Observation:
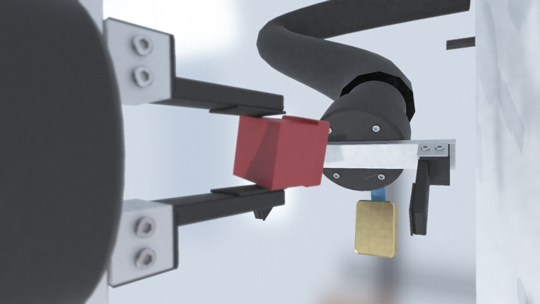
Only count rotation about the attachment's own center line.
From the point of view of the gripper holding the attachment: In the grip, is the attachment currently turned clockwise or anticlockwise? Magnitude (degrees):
clockwise, 11.8°
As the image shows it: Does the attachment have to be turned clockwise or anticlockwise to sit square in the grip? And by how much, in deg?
anticlockwise, 11.8°
